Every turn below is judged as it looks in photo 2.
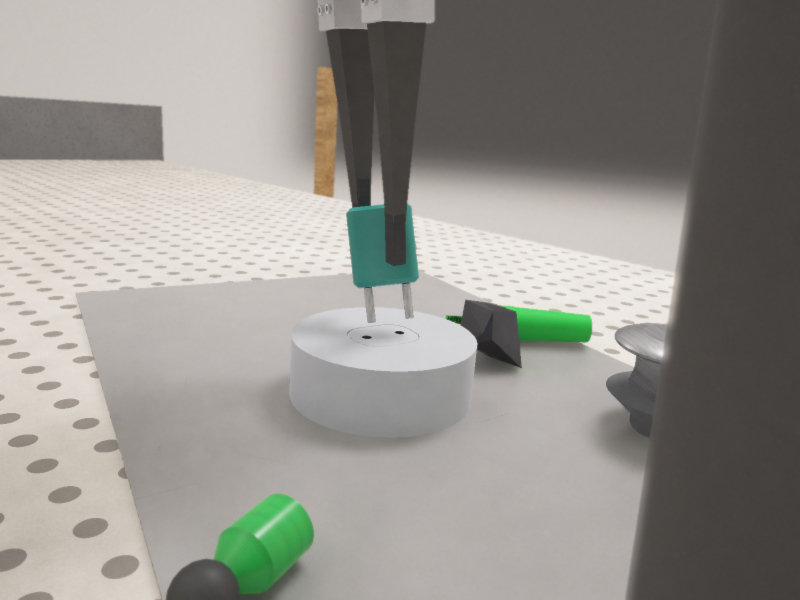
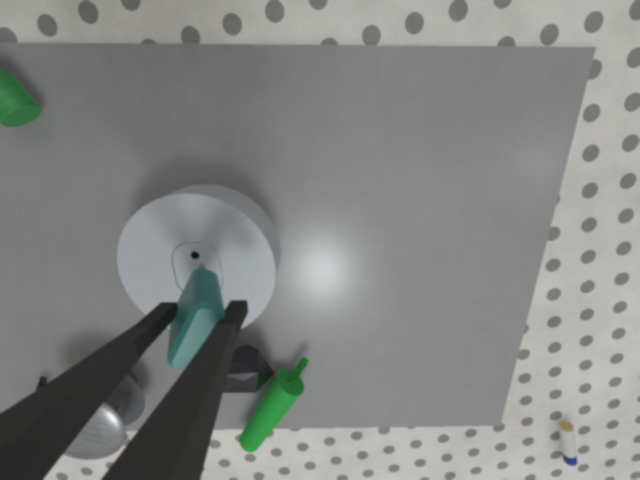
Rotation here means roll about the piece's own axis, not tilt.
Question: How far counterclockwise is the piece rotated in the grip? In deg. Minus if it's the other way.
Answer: -31.7

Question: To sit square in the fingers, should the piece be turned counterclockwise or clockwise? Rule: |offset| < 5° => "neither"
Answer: Counterclockwise
